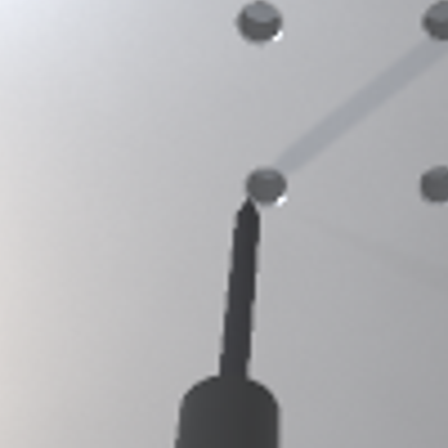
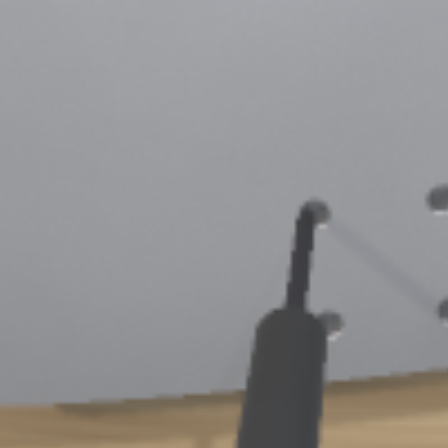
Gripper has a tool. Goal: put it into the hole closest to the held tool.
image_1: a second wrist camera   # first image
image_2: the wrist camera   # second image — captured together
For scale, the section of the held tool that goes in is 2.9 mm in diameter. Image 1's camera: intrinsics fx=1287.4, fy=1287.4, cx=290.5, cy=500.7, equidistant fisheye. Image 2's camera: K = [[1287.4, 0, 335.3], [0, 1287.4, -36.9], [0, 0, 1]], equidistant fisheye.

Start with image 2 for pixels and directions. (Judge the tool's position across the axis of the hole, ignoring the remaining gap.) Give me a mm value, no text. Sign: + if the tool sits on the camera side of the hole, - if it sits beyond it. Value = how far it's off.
1.8
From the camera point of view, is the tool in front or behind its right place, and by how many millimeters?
In front, 1.8 mm
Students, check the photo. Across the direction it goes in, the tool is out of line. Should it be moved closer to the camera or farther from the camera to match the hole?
Farther
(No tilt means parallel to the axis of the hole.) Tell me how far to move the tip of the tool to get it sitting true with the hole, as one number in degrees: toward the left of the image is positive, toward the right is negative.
4°
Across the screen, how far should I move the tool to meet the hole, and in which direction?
0.9 mm to the right
